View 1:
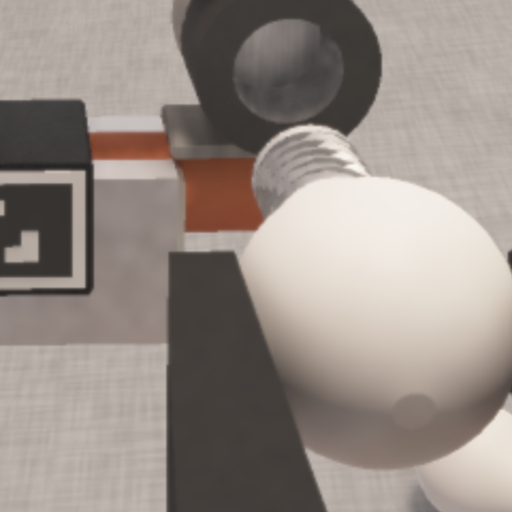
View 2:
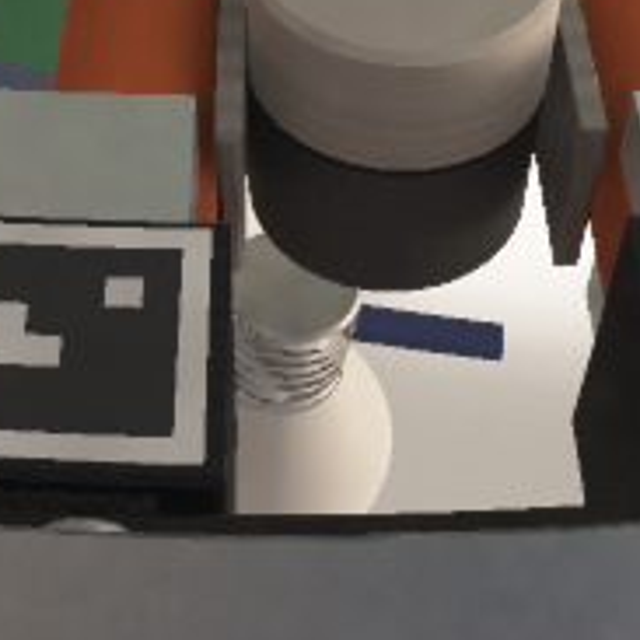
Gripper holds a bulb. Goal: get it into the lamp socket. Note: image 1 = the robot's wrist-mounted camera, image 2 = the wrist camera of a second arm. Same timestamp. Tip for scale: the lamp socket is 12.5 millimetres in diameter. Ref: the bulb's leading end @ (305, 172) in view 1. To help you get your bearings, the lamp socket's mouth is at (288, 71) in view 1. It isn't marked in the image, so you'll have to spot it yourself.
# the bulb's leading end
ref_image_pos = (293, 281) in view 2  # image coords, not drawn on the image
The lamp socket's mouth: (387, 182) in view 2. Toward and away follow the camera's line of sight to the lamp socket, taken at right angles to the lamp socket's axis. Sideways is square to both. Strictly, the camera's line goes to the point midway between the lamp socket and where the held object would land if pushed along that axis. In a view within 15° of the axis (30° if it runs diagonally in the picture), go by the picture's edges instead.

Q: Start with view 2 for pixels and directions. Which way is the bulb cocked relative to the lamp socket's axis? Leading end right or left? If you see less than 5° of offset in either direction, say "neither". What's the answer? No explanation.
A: Right
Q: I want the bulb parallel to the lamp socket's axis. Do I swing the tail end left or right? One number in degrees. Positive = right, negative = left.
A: +6
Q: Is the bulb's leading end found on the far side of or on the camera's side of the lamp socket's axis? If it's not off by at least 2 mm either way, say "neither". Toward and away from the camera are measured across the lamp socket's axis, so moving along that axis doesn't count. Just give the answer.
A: neither
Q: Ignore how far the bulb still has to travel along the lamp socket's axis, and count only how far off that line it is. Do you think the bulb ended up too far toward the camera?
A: Yes
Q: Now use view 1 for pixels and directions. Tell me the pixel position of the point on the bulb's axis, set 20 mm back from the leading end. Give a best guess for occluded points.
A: (353, 277)
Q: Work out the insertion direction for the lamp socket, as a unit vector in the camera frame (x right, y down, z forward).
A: [0.00, -0.27, 0.96]
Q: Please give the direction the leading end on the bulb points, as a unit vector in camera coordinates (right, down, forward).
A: [-0.02, -0.37, 0.93]
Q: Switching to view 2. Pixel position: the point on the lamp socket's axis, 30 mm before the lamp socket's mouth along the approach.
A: (369, 389)
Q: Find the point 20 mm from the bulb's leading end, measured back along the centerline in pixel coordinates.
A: (267, 401)
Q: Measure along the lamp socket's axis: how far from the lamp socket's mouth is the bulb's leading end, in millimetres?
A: 12.5 mm
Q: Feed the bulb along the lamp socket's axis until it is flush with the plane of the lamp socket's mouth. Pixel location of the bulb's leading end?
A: (295, 185)
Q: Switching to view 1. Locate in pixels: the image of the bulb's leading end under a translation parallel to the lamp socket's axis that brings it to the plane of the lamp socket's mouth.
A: (283, 129)
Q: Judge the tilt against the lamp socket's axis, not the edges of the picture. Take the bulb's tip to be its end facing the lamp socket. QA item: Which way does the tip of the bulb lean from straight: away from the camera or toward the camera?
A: The tip leans 6° toward the camera.
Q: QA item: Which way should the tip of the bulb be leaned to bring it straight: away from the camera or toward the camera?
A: The tip should be leaned 6° away from the camera.
